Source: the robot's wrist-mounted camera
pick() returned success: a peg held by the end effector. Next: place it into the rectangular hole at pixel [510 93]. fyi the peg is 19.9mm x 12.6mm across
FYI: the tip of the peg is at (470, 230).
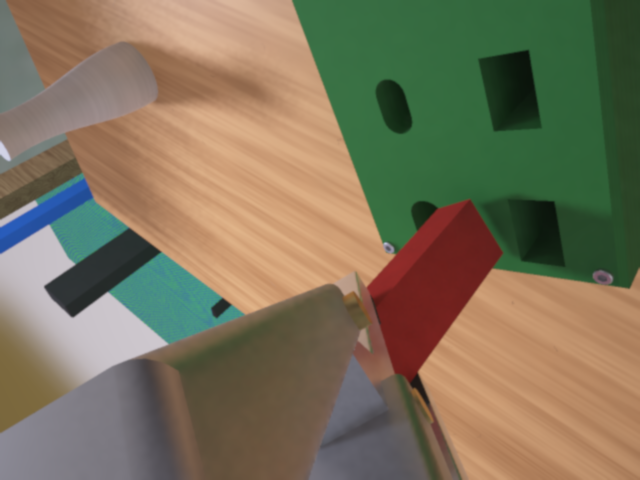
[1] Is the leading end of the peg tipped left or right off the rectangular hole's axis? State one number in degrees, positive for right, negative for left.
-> 0

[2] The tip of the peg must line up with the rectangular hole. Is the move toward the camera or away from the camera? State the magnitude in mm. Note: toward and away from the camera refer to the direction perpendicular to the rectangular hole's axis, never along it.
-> Toward, 38.9 mm

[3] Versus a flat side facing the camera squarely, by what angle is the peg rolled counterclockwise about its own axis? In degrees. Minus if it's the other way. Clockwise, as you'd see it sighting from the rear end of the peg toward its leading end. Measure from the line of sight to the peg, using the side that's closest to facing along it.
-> -29

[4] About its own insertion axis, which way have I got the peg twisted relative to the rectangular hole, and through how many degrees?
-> Counterclockwise, through 19 degrees.

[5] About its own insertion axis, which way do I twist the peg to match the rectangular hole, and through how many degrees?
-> Clockwise, through 19 degrees.
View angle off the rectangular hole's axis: 32 degrees
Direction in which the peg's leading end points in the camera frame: [0.62, -0.58, 0.53]
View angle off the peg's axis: 46 degrees

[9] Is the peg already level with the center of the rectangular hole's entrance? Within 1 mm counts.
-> No
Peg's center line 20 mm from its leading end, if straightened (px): (437, 270)
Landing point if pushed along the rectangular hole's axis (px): (480, 217)
